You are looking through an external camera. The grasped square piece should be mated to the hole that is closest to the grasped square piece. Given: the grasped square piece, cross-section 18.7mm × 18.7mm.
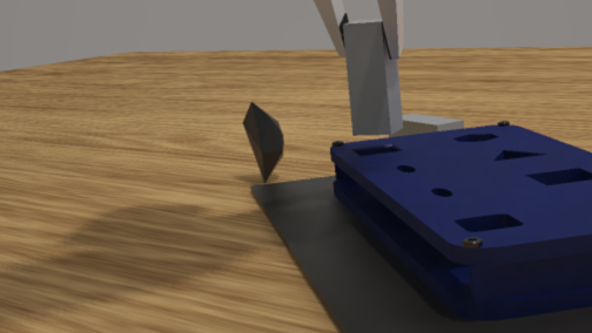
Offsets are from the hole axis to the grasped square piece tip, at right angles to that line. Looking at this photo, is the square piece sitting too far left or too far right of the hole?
It's sitting too far right.

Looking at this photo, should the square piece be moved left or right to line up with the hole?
It should be moved left.
